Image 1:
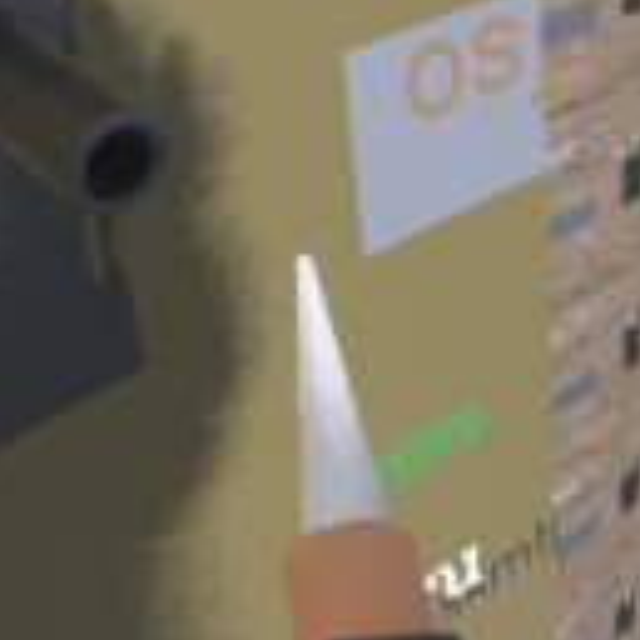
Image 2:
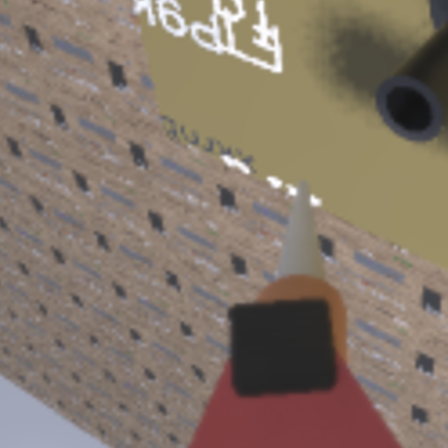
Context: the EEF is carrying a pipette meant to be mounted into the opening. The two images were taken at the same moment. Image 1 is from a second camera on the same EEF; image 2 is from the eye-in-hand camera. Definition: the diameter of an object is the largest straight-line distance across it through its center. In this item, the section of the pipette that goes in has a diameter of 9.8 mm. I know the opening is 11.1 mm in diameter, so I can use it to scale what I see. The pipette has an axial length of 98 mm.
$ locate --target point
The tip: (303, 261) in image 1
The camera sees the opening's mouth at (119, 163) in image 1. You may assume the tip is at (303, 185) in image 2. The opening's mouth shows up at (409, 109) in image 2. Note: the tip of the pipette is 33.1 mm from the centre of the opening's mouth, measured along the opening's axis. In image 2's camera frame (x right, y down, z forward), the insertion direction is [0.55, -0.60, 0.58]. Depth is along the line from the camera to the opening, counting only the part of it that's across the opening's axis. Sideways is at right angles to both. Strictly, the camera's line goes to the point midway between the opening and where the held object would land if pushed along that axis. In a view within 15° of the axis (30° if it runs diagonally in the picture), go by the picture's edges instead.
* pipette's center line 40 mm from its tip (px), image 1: (349, 553)
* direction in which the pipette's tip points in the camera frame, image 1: [-0.15, -0.89, 0.43]
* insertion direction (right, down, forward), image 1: [-0.65, -0.61, 0.45]
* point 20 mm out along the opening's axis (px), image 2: (361, 158)
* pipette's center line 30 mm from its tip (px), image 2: (300, 274)
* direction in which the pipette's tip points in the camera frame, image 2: [0.03, -0.58, 0.82]
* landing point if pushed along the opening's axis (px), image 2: (387, 100)
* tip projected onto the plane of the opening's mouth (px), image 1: (151, 149)
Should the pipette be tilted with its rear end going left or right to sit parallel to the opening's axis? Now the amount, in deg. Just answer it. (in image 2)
left, 20°
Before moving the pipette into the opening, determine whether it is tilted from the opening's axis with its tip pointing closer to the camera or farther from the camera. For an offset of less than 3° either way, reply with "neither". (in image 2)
farther
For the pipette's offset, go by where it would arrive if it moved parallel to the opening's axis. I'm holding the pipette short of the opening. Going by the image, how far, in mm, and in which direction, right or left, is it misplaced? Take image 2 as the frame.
4.4 mm, left
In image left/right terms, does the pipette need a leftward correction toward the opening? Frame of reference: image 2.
No
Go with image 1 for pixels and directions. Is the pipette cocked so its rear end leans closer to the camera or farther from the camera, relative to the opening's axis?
closer
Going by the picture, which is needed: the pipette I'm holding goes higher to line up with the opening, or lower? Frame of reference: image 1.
lower
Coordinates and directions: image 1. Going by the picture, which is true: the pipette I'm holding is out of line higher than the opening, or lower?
higher
